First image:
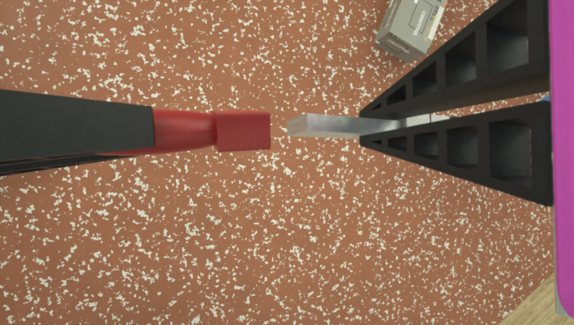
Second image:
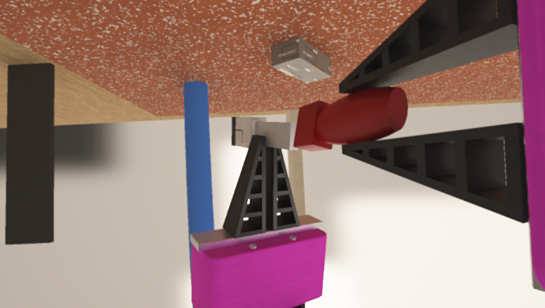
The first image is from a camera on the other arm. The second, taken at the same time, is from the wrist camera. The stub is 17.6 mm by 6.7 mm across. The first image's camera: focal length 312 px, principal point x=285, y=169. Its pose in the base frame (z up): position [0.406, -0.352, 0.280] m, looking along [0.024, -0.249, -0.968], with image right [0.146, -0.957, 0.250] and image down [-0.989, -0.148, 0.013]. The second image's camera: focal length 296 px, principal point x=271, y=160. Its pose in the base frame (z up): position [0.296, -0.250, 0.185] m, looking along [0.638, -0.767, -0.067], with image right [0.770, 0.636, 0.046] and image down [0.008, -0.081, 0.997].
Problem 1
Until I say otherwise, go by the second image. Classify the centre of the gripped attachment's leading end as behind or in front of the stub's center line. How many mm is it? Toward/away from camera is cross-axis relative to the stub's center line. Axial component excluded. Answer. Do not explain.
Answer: 1.4 mm in front
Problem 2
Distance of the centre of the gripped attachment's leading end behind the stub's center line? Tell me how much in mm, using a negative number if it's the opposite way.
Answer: -1.4
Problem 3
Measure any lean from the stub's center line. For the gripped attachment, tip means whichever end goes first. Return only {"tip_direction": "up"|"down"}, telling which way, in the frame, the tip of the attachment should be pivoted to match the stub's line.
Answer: {"tip_direction": "up"}
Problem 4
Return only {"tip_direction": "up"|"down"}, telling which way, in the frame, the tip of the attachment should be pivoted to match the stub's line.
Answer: {"tip_direction": "up"}
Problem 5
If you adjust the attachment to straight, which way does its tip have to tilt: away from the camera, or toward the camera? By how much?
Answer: Toward the camera, 4 degrees
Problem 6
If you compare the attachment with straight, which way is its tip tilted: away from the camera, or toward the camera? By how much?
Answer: Away from the camera, 4 degrees
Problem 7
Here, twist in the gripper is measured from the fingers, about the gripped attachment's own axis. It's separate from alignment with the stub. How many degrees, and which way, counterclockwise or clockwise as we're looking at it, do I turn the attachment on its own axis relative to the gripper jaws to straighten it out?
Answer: 14 degrees counterclockwise
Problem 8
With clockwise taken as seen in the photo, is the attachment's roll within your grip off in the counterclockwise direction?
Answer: No
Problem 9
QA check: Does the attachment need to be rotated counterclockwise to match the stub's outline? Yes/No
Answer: Yes
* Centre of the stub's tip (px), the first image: x=296, y=125
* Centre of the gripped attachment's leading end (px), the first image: x=262, y=128
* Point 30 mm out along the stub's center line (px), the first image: x=223, y=120
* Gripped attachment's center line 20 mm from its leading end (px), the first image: x=211, y=129
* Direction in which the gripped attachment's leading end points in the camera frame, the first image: [0.95, -0.07, 0.30]
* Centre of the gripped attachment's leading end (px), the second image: x=305, y=129
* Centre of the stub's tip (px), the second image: x=294, y=136
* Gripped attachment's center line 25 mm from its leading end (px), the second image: x=332, y=123
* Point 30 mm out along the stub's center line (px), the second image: x=325, y=139
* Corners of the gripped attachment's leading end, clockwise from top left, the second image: x=299, y=106, x=317, y=112, x=311, y=152, x=292, y=147
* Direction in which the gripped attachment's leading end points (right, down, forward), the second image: [-0.46, 0.03, 0.89]
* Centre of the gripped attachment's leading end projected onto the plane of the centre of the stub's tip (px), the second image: x=293, y=128
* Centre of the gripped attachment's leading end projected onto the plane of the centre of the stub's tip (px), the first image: x=291, y=129
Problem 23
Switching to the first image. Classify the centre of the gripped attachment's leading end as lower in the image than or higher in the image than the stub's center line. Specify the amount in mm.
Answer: 2.0 mm lower
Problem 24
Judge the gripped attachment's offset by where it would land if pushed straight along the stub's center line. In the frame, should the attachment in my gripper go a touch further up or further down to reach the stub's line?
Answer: up
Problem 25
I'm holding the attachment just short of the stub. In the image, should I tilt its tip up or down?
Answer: Down
